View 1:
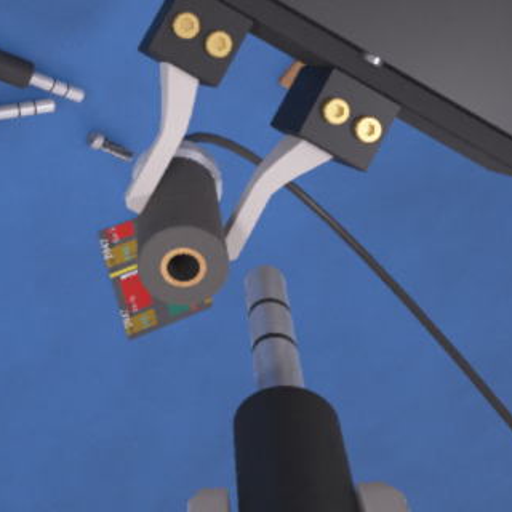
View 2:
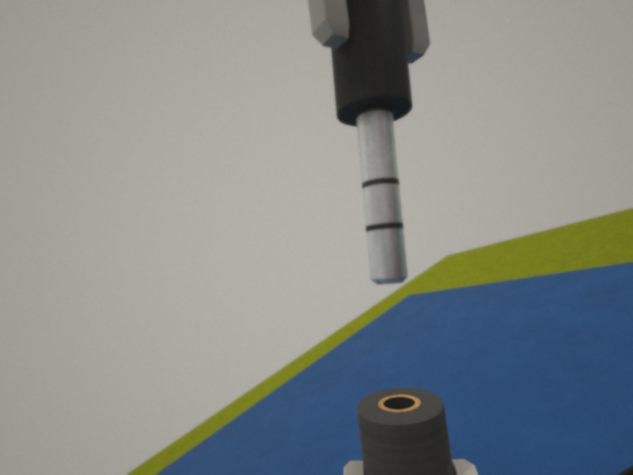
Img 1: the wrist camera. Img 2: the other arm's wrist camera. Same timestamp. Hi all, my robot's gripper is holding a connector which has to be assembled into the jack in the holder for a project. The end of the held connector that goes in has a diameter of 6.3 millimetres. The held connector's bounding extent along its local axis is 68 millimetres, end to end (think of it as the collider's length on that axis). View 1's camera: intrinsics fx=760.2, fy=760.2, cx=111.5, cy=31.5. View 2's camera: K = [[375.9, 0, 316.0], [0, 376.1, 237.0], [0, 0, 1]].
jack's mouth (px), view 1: (183, 267)
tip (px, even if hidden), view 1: (264, 278)
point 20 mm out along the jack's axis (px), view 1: (188, 333)
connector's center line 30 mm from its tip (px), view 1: (286, 427)
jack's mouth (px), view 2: (399, 403)
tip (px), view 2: (389, 283)
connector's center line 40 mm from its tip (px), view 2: (369, 58)
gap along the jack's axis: 28.7 mm
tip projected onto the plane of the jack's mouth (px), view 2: (412, 455)
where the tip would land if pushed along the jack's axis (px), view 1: (242, 189)
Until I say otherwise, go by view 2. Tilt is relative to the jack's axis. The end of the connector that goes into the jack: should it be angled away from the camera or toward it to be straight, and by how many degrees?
Away from the camera, 2.5°
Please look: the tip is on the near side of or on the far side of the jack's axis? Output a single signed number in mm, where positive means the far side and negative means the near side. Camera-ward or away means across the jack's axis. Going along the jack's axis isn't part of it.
-21.5
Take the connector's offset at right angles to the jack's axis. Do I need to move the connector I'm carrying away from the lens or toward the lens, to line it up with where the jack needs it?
I need to move it away from the lens.
